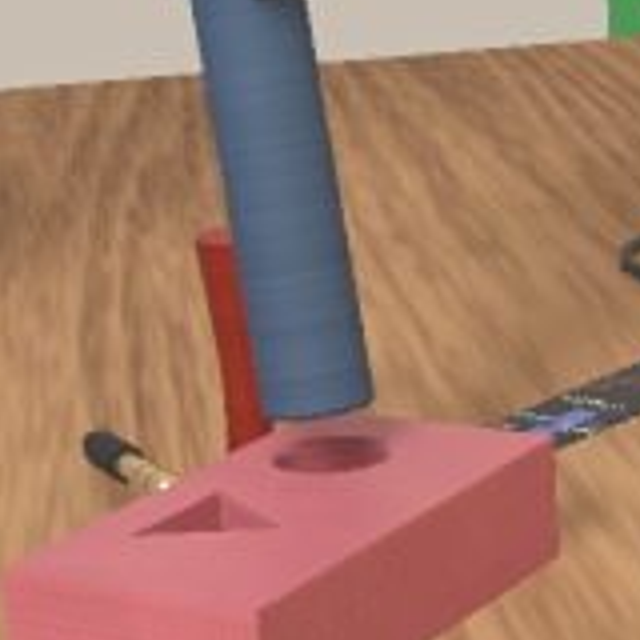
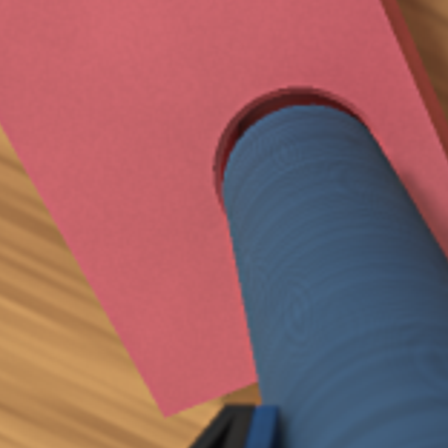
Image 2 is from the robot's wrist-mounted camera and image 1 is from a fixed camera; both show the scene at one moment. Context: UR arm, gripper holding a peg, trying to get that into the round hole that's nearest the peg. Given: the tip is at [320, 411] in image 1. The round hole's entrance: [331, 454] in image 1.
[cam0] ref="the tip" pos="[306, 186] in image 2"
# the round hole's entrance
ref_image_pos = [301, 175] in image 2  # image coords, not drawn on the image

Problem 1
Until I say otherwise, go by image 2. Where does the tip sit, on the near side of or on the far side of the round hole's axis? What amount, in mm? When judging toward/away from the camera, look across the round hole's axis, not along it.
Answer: 2 mm to the near side
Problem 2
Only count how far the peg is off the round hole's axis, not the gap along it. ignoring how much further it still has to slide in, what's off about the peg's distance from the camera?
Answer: it's too close
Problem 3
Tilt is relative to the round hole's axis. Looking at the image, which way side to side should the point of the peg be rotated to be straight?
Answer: Right
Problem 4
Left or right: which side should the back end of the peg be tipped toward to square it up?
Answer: Left
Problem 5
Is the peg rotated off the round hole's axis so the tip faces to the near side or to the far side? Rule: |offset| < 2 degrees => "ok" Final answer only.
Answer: far side
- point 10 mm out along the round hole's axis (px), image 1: [328, 412]
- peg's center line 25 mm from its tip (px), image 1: [301, 305]
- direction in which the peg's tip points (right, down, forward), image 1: [0.17, 0.98, 0.07]
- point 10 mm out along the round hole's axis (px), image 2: [296, 193]
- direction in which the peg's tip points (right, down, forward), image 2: [-0.11, -0.45, 0.88]
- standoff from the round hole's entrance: 10 mm
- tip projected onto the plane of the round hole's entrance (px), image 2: [310, 168]
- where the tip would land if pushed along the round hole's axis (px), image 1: [323, 454]
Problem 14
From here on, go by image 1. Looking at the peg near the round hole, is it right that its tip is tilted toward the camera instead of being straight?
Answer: Yes
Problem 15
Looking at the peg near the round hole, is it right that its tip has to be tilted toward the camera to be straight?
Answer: No
